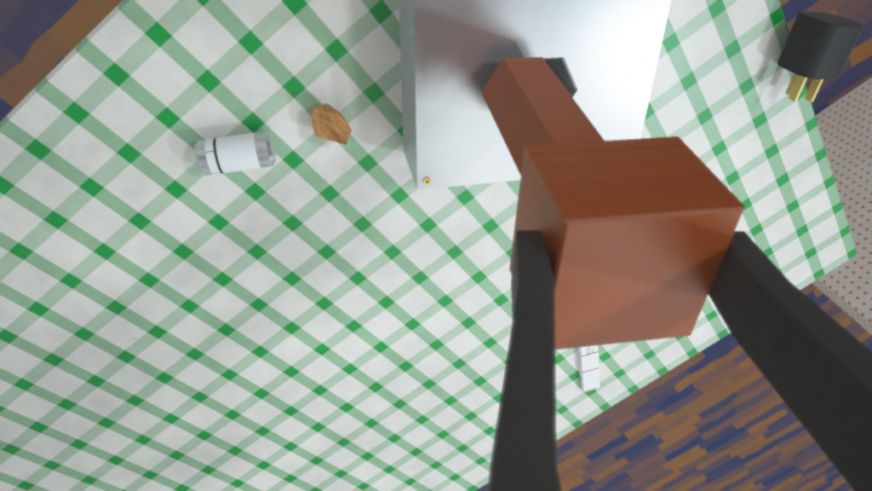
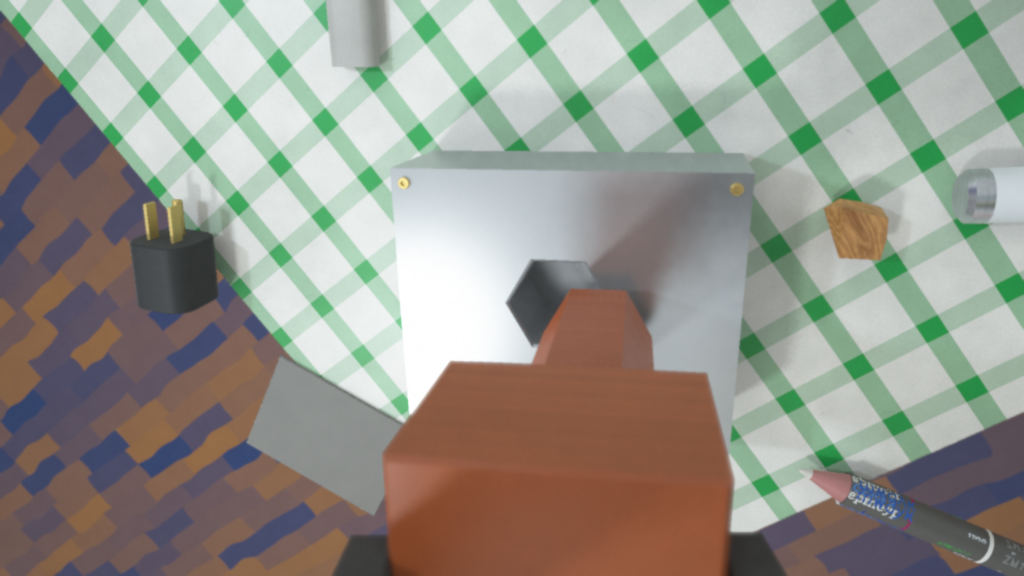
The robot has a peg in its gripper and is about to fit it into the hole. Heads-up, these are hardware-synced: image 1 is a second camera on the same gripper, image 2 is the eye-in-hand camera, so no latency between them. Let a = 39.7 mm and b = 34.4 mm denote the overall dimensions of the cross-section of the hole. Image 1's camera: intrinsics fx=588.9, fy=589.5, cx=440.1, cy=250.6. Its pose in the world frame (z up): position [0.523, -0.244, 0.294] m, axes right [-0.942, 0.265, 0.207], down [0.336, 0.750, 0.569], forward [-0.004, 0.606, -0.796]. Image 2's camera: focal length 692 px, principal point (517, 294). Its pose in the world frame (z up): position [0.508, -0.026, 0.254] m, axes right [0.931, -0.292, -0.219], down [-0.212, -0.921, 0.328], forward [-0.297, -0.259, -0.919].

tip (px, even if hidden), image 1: (518, 90)
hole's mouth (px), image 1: (540, 92)
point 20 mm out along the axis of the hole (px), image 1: (554, 106)
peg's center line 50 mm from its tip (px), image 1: (547, 137)
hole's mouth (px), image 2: (558, 305)
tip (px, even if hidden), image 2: (597, 333)
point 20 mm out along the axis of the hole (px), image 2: (549, 324)
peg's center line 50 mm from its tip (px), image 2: (588, 387)
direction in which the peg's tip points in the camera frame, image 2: [0.16, -0.27, 0.95]
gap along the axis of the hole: 11 mm
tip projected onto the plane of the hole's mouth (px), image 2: (600, 323)
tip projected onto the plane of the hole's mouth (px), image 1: (512, 83)
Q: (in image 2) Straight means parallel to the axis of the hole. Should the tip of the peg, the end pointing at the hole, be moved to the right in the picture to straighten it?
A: Yes
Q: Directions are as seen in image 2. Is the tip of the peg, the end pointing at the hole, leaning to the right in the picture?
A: No
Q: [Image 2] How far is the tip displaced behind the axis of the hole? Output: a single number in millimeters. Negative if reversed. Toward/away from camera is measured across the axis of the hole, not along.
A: +1
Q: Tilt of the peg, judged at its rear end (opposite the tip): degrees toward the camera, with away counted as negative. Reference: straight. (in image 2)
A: 5°
